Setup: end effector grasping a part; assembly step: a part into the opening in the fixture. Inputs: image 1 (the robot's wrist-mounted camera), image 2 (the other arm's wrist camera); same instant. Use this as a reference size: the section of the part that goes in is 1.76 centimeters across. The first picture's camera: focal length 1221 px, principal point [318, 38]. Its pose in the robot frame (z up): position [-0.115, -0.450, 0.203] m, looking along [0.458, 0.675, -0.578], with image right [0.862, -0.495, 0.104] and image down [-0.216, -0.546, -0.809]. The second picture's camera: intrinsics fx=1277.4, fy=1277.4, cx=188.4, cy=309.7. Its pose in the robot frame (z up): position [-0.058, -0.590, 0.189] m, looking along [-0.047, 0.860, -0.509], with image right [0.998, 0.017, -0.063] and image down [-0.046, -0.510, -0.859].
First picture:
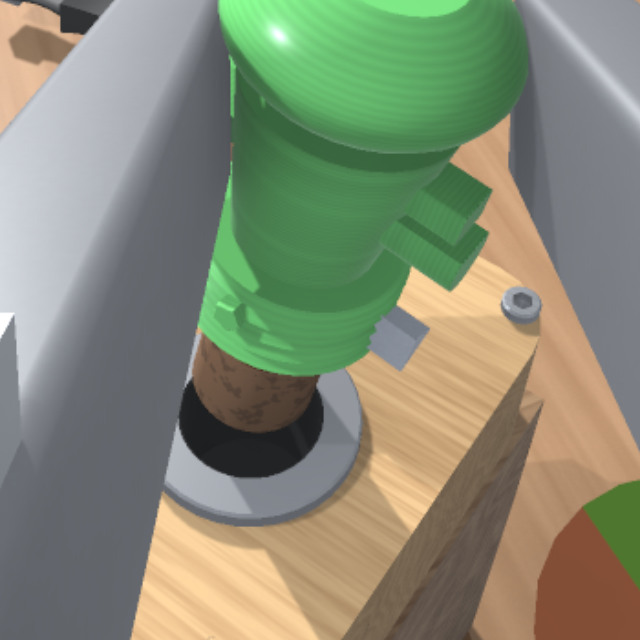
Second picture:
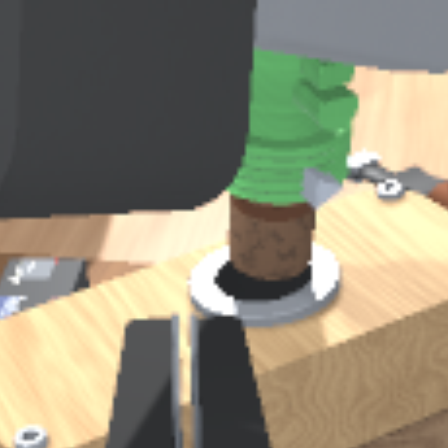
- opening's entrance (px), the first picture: [251, 412]
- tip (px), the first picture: [251, 380]
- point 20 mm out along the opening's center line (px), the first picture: [255, 324]
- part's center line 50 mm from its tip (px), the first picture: [337, 136]
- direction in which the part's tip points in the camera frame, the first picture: [-0.23, 0.75, 0.62]
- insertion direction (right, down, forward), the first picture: [-0.06, 0.77, 0.63]
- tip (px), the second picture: [269, 256]
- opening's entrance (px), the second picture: [263, 274]
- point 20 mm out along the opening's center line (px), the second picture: [253, 190]
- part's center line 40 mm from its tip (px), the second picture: [281, 85]
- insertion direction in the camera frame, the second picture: [0.13, 0.84, 0.53]
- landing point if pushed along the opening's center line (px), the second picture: [270, 266]
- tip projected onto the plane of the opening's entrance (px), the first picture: [251, 390]
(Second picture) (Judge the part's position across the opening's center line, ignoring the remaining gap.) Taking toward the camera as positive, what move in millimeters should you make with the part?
3.1 mm
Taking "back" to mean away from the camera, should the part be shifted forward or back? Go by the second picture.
forward
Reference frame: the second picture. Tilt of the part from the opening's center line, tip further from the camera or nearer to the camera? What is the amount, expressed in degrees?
further, 6°
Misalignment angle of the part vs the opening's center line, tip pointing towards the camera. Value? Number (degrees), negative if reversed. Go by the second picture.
-6
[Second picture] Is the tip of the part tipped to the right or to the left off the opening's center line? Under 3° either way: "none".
left
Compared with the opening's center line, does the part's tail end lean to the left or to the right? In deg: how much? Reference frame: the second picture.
right, 8°
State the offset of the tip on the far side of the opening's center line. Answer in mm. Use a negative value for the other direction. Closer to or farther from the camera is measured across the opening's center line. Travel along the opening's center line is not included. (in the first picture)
3.6
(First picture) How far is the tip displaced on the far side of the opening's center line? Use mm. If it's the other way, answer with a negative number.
3.6
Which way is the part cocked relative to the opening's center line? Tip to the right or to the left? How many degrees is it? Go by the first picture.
left, 10°
